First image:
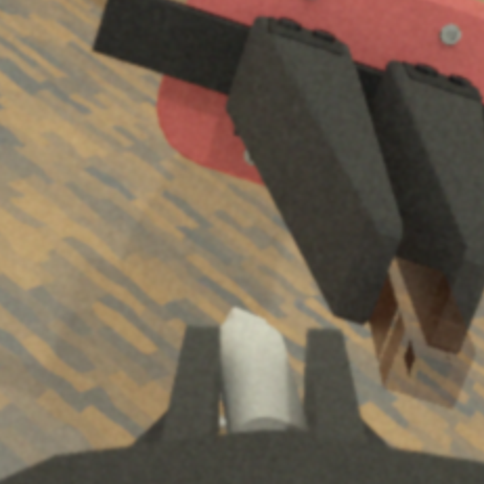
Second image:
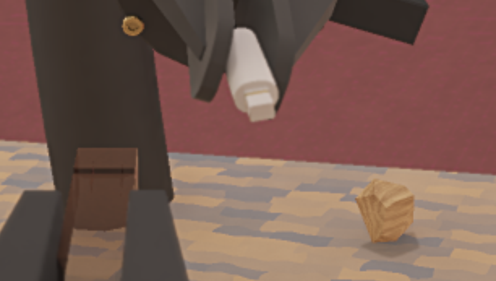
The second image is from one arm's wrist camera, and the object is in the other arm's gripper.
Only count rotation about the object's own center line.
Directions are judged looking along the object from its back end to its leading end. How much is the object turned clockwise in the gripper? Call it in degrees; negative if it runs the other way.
25
